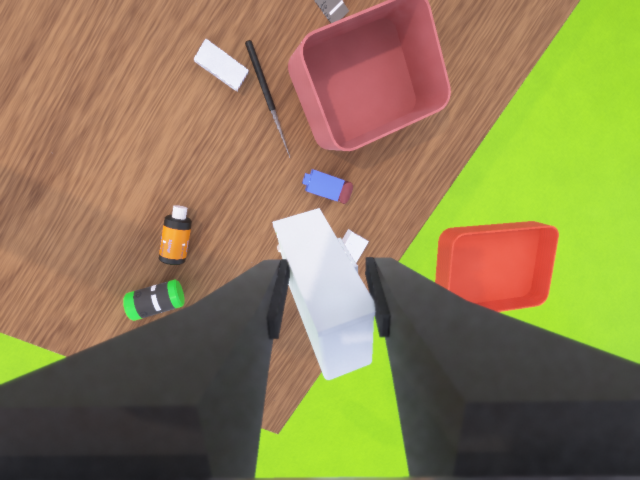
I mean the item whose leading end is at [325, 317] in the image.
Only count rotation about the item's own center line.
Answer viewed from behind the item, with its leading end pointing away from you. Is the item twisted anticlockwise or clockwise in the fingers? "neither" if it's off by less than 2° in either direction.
Anticlockwise

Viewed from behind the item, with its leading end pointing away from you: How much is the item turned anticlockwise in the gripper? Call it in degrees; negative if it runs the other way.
19.8

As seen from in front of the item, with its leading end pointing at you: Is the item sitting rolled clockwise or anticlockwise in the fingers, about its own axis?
Clockwise

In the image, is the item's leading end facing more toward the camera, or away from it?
Away
